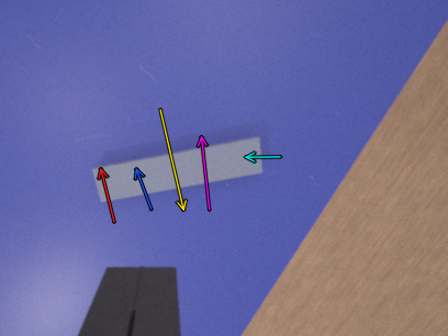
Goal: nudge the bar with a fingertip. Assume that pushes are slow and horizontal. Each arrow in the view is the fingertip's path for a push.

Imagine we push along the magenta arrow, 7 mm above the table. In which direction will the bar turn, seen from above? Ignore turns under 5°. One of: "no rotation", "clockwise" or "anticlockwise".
anticlockwise
